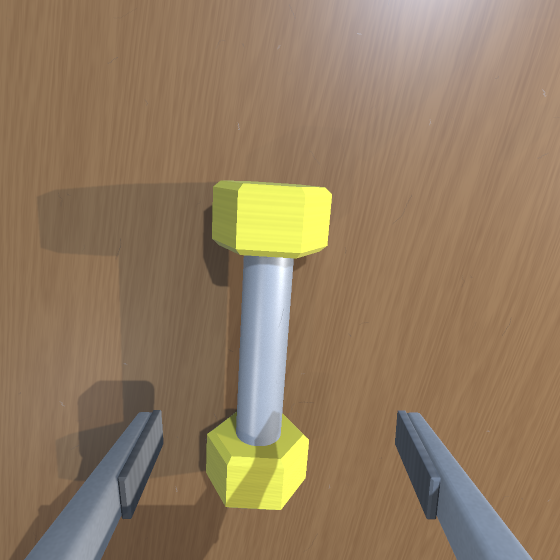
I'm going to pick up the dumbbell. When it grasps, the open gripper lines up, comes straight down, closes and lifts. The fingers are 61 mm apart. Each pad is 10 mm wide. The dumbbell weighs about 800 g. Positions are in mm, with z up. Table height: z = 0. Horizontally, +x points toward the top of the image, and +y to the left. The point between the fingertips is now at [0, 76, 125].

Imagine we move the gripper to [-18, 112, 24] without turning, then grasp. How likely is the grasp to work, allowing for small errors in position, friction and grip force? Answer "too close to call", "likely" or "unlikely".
unlikely

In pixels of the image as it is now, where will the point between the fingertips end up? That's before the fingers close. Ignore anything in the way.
[208, 341]

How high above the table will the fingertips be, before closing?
24 mm
